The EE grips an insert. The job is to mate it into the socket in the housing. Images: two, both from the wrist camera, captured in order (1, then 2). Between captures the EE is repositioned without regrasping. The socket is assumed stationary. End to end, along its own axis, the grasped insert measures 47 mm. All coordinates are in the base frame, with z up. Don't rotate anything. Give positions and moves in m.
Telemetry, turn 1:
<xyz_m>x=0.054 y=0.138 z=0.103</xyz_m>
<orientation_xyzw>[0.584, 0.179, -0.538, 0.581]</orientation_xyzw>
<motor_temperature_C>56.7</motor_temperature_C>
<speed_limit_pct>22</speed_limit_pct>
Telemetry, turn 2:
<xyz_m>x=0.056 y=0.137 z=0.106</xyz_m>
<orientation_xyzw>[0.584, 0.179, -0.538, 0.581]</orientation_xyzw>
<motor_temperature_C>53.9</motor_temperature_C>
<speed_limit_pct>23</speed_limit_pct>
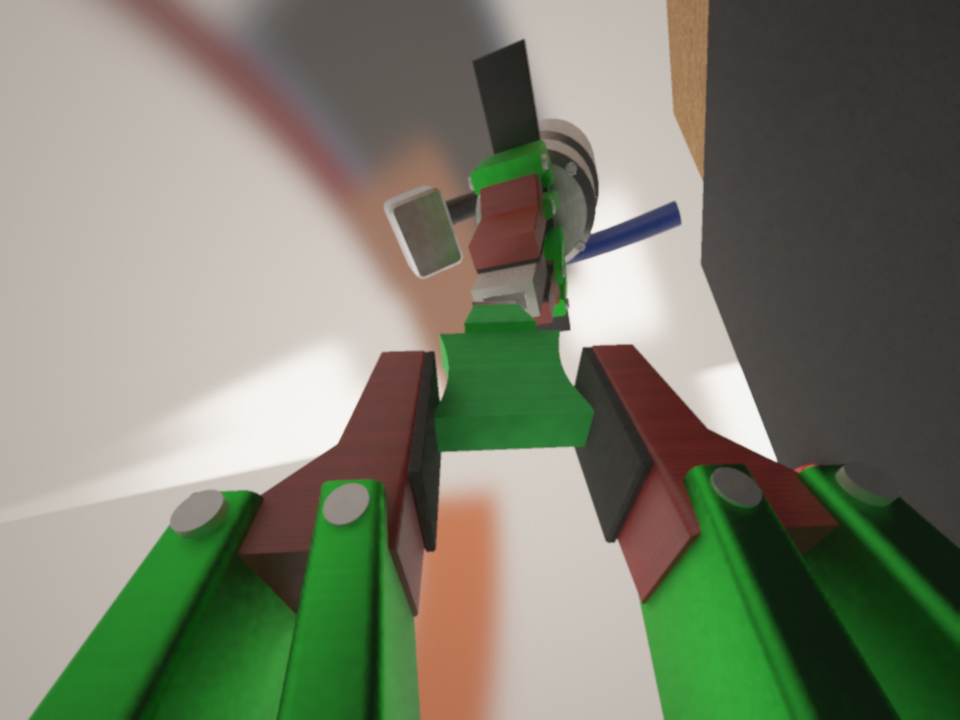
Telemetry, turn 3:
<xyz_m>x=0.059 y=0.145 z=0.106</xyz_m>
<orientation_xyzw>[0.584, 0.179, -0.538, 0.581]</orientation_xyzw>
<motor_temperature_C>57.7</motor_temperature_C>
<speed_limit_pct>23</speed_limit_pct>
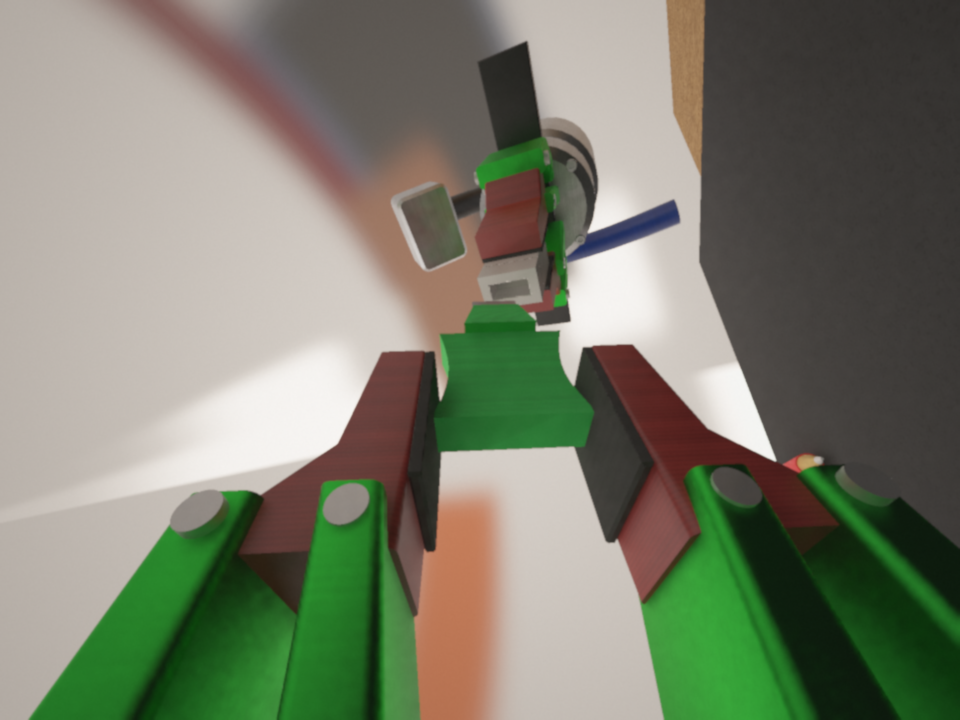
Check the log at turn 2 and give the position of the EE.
x=0.056 y=0.137 z=0.106
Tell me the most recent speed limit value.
23%
